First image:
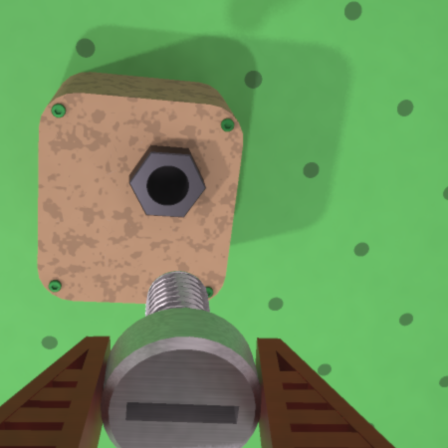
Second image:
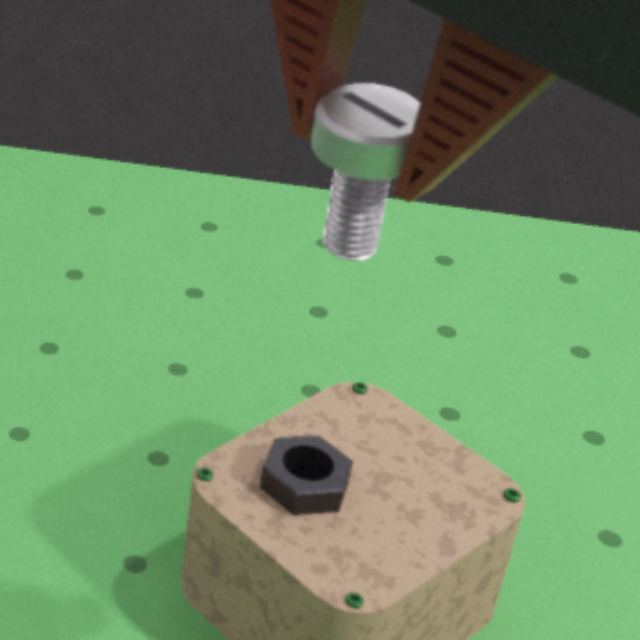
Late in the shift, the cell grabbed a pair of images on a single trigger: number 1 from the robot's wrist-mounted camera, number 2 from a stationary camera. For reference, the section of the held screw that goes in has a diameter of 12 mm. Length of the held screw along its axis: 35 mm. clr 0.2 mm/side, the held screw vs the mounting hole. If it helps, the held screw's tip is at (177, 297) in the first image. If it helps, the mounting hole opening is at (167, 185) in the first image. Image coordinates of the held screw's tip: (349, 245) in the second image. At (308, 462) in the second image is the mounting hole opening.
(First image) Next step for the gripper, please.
Swing the held screw's tail end 3 degrees further from the camera, pivoting on its tip. Shift the held screw 0.8 mm to the right. Then push it straight in.
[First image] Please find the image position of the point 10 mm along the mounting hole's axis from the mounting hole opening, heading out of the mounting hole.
(169, 197)
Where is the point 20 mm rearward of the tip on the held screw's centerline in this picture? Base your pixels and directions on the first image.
(179, 353)
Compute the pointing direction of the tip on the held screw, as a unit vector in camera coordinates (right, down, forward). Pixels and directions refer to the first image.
[-0.09, -0.32, 0.94]
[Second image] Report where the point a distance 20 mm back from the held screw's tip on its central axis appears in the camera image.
(363, 170)
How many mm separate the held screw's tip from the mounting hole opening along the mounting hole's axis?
64.6 mm
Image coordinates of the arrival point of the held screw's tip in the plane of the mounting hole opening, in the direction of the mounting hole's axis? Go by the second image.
(311, 464)
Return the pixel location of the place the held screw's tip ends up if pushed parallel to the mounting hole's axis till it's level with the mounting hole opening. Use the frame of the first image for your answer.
(165, 186)
